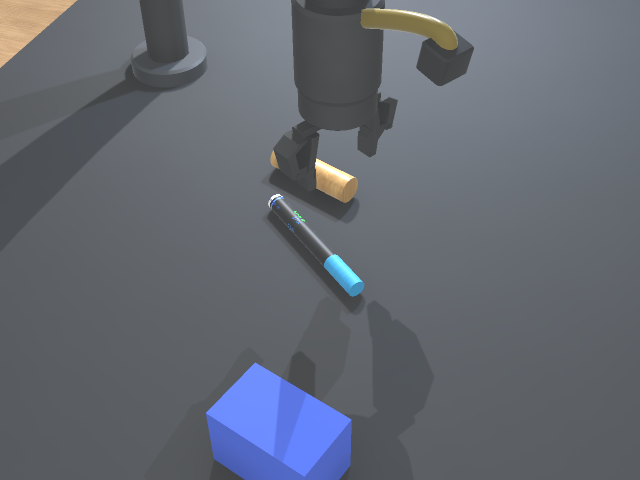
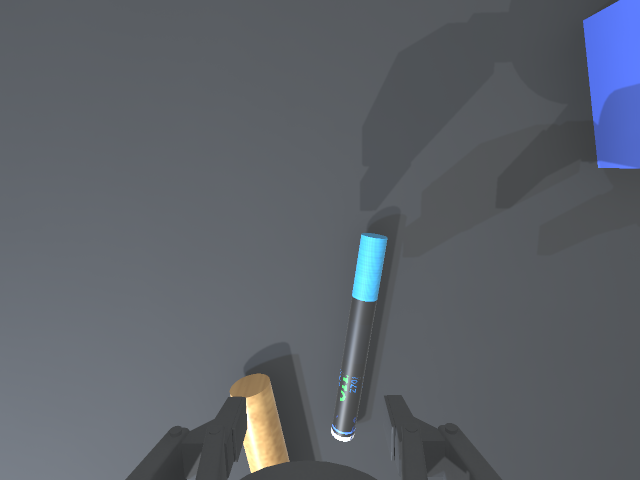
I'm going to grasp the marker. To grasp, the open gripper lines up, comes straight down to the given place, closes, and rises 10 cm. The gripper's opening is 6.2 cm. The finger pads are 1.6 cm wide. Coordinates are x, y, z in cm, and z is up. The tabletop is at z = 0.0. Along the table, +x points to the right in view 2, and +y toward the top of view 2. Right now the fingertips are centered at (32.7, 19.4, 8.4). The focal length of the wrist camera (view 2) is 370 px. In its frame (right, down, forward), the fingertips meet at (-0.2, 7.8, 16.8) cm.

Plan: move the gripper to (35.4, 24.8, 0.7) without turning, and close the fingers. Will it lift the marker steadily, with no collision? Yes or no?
Yes
